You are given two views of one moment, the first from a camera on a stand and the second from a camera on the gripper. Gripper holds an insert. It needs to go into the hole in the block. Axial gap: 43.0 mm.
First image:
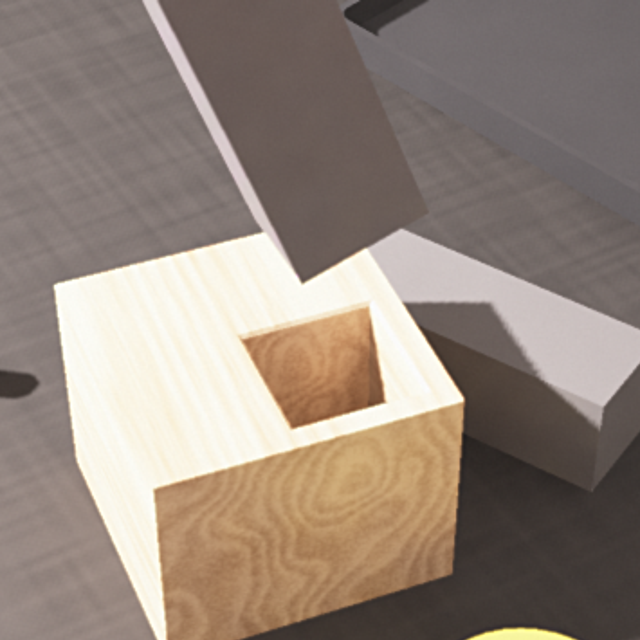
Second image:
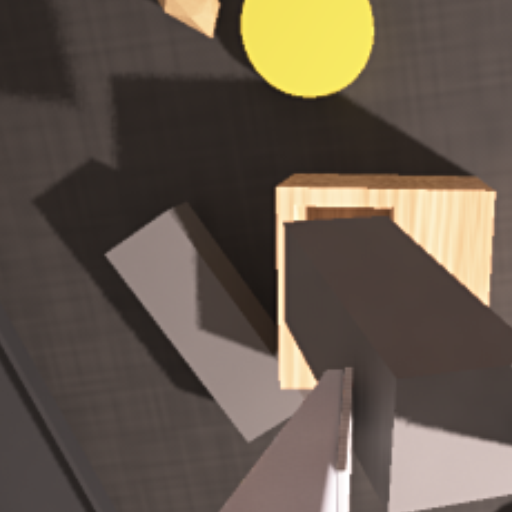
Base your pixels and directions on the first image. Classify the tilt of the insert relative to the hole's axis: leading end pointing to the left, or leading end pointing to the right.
right
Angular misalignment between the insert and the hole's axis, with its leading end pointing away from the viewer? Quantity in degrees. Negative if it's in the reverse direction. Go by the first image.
-1.8
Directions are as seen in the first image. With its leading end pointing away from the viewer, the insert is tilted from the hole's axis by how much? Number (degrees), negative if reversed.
-1.8
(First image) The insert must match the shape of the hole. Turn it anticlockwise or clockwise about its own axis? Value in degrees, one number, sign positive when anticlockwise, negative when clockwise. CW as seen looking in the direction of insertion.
-0.1
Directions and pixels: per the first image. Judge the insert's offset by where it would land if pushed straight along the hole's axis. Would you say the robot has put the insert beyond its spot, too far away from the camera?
No
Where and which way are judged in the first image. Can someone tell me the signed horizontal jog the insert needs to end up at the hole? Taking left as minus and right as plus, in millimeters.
-1 mm
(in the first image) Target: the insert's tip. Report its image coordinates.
(340, 215)
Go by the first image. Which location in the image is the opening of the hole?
(332, 362)
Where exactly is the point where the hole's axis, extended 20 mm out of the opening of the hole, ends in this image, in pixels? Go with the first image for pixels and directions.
(333, 292)
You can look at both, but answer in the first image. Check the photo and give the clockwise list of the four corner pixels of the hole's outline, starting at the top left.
(242, 336), (370, 302), (425, 390), (292, 427)
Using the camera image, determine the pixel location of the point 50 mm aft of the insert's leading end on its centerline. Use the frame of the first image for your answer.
(242, 10)
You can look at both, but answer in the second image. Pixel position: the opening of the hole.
(343, 254)
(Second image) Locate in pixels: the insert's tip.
(335, 269)
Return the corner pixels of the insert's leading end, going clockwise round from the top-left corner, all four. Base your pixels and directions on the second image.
(283, 221), (387, 215), (382, 312), (284, 321)
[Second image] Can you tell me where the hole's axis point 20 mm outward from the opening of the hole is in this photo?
(340, 265)
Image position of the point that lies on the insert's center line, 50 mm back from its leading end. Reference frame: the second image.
(395, 347)
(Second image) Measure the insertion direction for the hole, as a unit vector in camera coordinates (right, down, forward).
[0.01, -0.30, 0.96]
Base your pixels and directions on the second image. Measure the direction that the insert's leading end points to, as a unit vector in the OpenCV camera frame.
[-0.32, -0.44, 0.84]
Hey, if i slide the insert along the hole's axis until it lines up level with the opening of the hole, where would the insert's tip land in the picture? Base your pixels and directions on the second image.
(343, 244)
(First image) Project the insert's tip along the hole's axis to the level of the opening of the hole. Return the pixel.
(338, 372)
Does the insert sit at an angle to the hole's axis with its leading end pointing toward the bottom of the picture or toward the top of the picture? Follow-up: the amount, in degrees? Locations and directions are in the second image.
up, 9.9°
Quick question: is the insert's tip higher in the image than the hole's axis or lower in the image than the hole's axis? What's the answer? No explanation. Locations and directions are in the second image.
higher
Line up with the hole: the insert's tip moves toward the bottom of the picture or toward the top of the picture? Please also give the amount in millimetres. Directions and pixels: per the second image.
down, 3 mm
